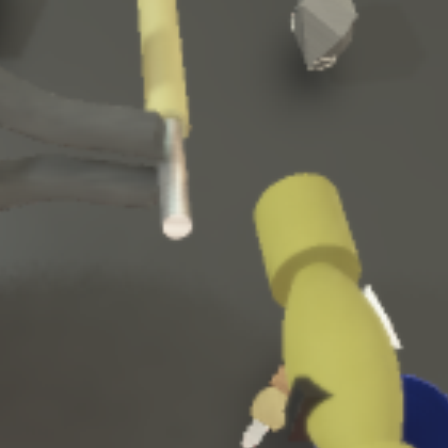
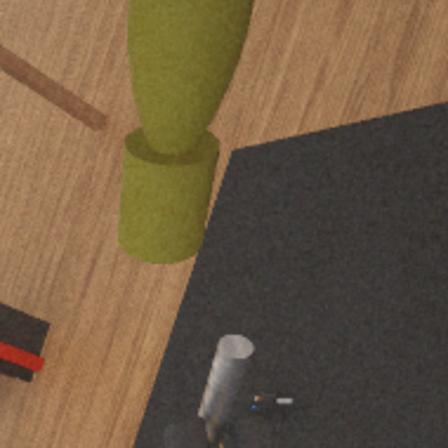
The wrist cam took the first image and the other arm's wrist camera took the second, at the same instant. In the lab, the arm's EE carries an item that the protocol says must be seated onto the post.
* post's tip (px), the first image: (177, 226)
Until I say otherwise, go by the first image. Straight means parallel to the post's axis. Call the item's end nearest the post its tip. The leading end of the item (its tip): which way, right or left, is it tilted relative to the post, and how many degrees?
Left, 3°
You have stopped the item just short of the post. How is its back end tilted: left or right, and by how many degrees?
Right, 3°
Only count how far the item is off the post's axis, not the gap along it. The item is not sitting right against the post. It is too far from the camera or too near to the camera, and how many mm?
Too near to the camera, by 5 mm.
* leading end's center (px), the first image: (295, 208)
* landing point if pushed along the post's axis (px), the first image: (290, 180)
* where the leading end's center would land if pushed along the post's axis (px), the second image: (154, 273)
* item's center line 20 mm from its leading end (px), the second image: (174, 123)
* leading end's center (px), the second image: (159, 240)
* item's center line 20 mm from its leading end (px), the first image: (319, 293)
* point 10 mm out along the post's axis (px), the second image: (251, 298)
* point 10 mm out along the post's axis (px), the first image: (180, 265)
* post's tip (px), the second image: (235, 346)
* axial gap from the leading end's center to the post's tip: 7 mm
